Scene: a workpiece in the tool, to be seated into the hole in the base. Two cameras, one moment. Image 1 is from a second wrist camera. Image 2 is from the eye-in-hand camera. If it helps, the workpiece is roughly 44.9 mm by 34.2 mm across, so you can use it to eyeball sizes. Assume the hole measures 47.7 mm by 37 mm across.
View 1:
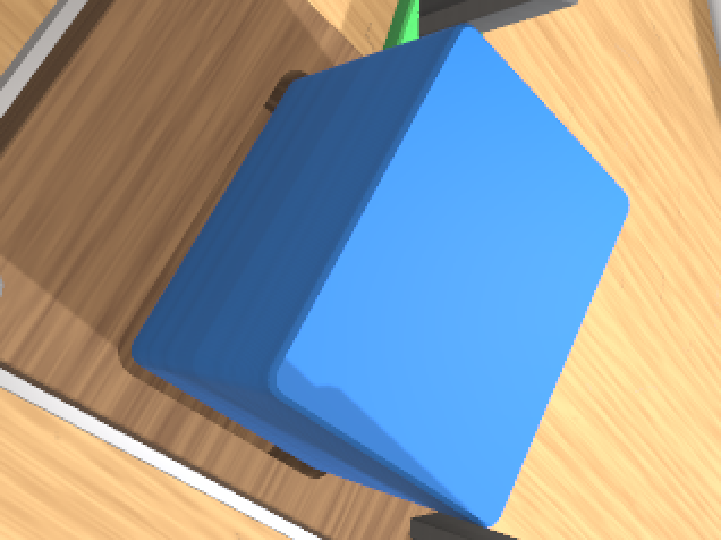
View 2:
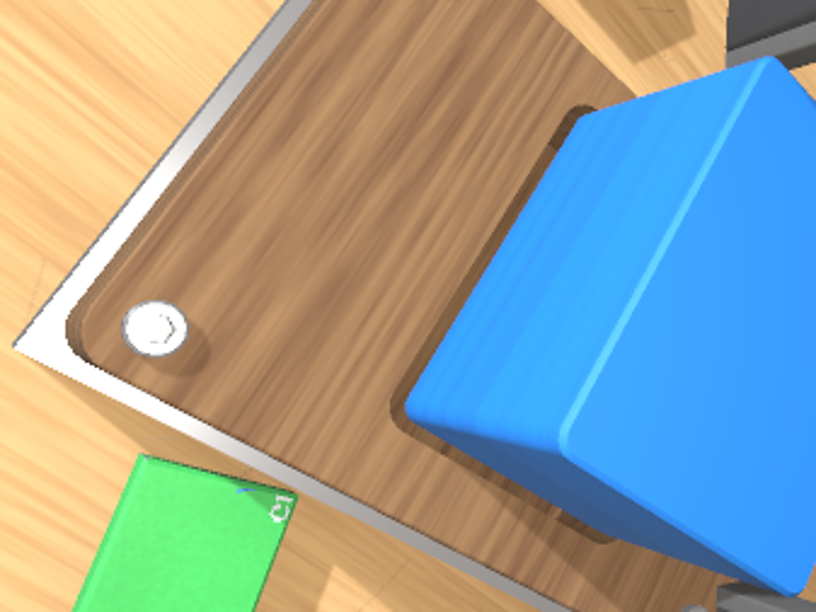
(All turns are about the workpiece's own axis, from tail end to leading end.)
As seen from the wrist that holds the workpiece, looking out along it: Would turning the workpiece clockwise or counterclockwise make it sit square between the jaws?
counterclockwise
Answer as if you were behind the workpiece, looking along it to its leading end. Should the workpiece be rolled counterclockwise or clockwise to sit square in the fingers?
counterclockwise
